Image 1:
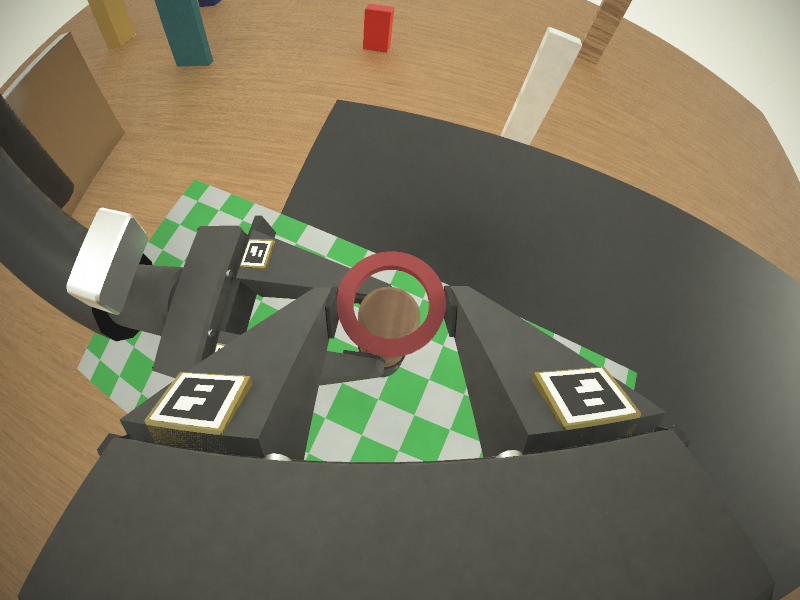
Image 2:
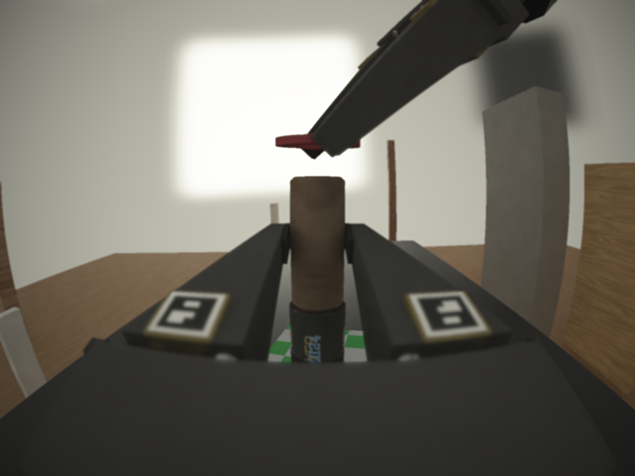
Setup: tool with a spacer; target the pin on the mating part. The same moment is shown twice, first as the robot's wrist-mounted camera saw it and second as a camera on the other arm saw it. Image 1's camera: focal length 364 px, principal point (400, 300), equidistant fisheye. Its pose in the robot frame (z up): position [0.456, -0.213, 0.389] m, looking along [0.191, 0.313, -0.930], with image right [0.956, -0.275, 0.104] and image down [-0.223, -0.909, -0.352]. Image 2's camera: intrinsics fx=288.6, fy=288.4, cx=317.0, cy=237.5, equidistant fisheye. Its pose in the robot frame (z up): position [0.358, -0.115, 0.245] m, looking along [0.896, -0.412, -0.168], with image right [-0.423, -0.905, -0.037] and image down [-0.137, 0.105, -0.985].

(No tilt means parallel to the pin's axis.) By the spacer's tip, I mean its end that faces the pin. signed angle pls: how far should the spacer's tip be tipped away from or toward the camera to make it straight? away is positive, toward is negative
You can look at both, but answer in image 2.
-4°
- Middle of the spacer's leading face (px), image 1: (391, 304)
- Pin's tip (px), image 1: (389, 314)
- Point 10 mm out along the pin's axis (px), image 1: (391, 307)
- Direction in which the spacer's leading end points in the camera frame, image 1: [-0.02, 0.32, 0.95]
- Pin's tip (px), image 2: (317, 176)
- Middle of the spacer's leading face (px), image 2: (317, 146)
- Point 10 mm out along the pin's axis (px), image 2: (317, 154)
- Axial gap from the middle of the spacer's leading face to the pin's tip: 13.6 mm
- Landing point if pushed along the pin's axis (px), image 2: (317, 176)
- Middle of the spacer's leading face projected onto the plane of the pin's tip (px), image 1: (389, 314)
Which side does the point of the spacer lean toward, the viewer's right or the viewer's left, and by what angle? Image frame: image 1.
The viewer's right, 4°
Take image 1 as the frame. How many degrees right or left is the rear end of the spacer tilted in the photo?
4° left.
